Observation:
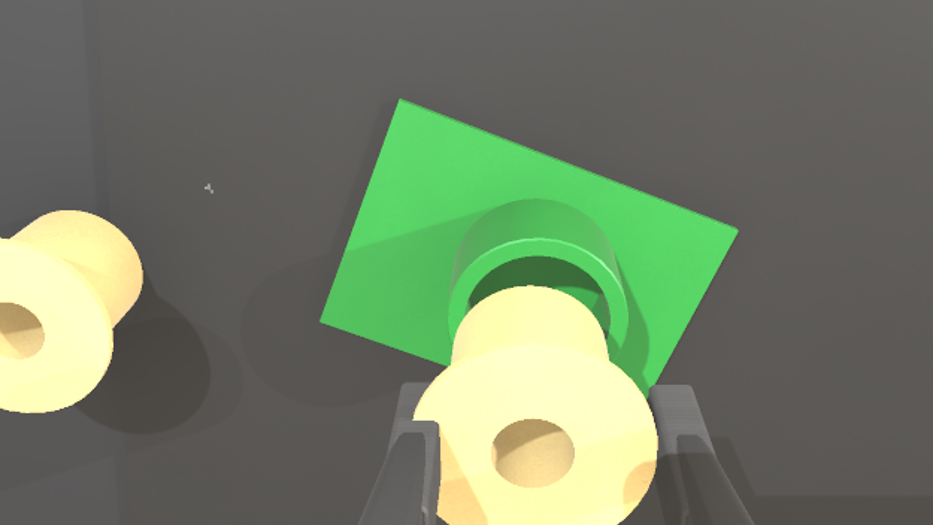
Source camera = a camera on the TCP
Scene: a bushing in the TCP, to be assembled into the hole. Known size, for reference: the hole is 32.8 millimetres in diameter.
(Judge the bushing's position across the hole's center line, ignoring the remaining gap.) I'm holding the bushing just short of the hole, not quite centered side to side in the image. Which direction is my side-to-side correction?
Rightward.
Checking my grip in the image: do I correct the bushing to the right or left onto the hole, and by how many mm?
Right, 1.9 mm
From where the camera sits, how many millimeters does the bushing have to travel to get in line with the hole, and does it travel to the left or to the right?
1.9 mm, to the right
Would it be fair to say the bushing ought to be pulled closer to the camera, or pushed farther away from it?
pushed
